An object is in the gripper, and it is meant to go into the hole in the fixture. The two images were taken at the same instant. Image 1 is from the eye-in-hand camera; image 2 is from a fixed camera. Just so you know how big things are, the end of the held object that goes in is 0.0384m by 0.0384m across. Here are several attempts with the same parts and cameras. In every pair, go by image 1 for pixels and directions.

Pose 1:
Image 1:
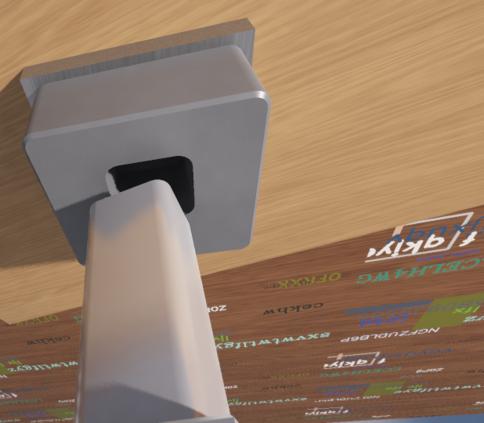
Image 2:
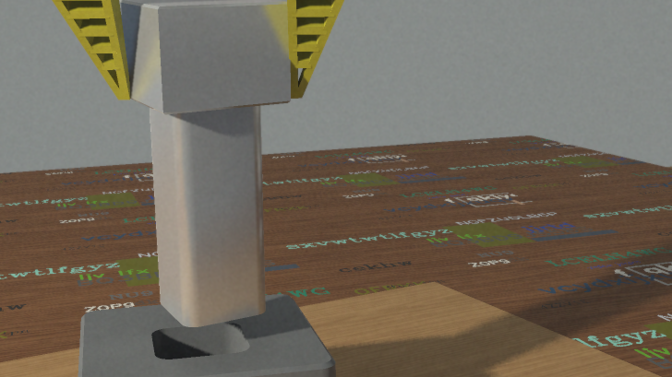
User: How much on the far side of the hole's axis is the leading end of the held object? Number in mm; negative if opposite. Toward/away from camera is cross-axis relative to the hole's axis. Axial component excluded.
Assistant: 2.5

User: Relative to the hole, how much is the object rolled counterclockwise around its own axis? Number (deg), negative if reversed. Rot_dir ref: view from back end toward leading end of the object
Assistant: 15.1

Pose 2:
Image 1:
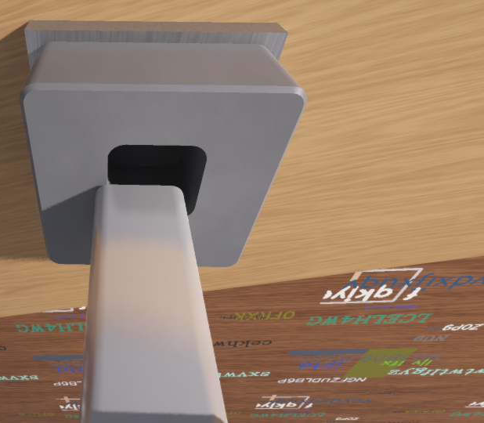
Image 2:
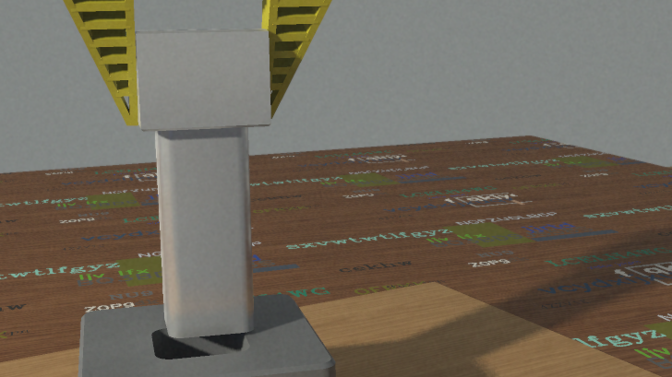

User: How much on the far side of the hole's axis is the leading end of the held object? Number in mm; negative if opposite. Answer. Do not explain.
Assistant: 16.5

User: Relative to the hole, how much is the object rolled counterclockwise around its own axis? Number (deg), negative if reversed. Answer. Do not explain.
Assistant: 0.2

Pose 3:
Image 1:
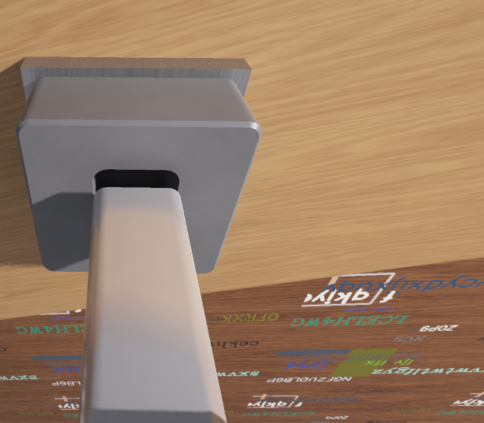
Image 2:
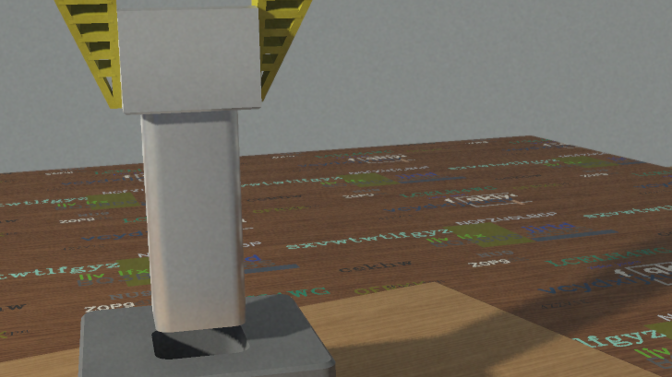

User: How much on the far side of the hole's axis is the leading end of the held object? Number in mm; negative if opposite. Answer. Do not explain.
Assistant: 0.0

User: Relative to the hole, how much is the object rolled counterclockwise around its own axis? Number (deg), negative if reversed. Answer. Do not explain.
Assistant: 0.0

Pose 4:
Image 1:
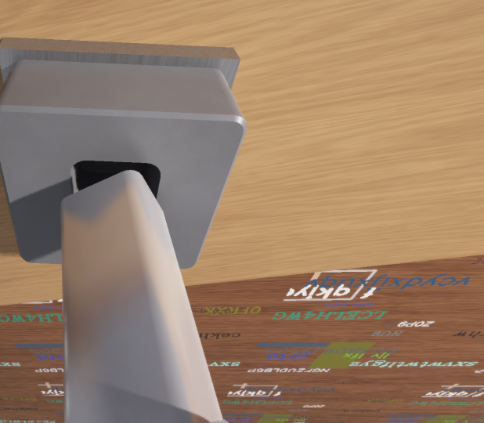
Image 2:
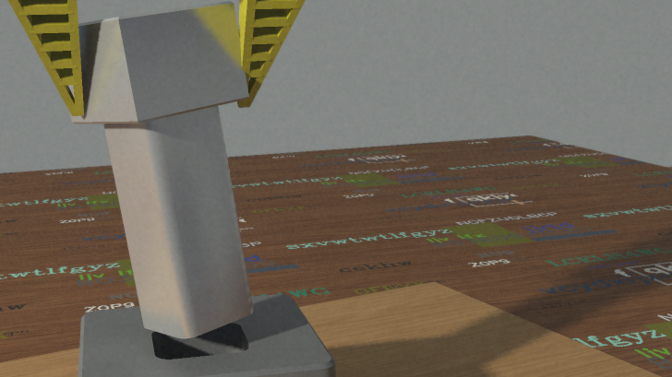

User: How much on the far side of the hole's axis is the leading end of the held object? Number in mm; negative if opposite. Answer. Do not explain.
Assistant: -0.1

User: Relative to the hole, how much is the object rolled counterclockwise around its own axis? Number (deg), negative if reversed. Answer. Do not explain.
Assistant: 28.9

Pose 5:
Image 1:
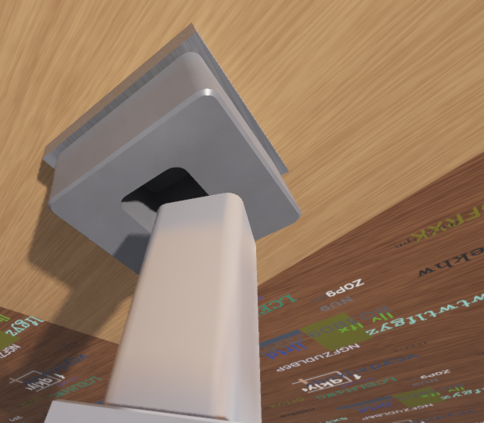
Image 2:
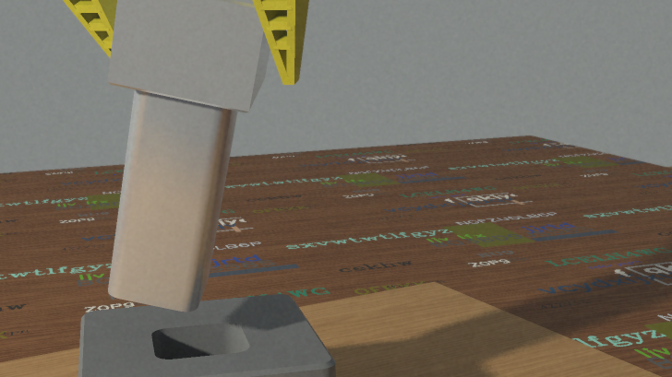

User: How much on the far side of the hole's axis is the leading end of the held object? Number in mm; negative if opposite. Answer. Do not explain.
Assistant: -3.9

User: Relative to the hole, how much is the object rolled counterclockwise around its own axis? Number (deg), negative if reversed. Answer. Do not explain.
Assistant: -15.2
